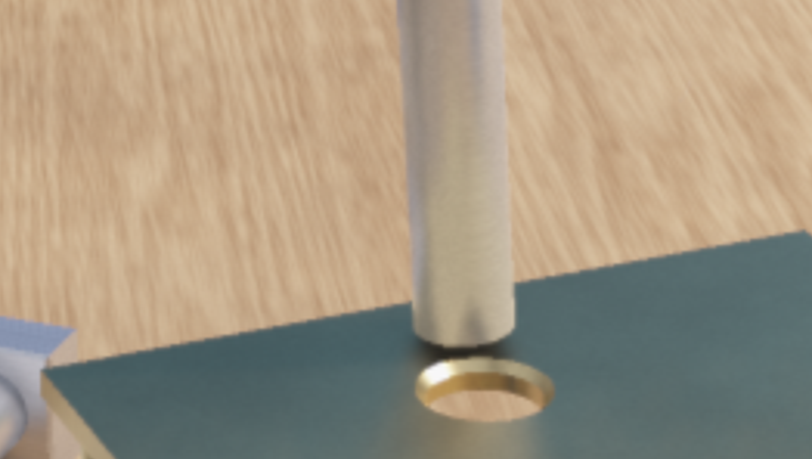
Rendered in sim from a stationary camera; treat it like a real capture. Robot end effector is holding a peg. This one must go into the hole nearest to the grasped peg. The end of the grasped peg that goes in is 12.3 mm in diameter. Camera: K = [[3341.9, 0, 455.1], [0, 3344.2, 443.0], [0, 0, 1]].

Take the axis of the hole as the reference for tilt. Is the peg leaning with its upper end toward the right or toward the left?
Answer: Its upper end is leaning toward the left.
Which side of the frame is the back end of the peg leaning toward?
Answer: Left
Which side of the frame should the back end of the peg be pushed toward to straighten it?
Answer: Right
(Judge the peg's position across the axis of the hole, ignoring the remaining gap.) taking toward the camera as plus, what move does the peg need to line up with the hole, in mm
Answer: +14.1 mm
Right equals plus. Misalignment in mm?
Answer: -2.7 mm
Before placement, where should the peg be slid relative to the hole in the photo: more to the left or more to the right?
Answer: It should be slid more to the right.
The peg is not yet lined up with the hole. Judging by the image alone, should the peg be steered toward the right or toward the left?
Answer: Toward the right
